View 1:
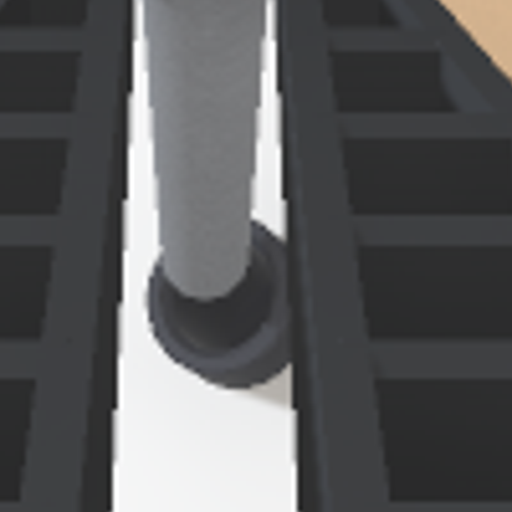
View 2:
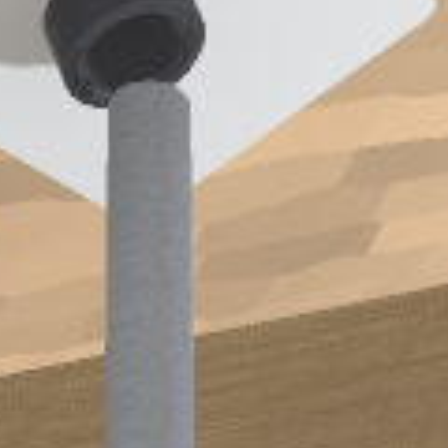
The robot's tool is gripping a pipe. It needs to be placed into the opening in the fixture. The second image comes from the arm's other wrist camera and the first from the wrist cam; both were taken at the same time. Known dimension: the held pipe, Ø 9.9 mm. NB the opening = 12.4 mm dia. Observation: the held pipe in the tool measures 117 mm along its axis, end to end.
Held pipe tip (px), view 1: [204, 253]
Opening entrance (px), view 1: [218, 291]
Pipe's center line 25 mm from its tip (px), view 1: [204, 189]
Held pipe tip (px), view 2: [149, 108]
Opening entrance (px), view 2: [135, 58]
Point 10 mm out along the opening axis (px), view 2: [164, 126]
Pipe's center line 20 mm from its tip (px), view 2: [149, 256]
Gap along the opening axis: 5.0 mm
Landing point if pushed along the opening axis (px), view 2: [135, 75]
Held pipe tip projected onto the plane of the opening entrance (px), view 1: [219, 264]
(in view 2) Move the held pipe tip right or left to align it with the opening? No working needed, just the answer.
Right
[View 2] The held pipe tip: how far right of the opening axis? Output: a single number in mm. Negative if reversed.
-0.8
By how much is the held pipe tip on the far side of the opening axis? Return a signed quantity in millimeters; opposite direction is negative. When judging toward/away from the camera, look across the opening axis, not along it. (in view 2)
2.9
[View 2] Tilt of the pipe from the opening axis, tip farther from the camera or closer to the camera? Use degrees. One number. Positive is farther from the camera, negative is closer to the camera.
6
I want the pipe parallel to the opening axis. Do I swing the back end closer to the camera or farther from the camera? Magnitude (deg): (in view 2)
6° farther
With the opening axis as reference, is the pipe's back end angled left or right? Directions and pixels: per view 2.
Left
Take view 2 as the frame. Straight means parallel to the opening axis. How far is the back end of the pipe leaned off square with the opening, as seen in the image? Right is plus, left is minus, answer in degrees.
-19°
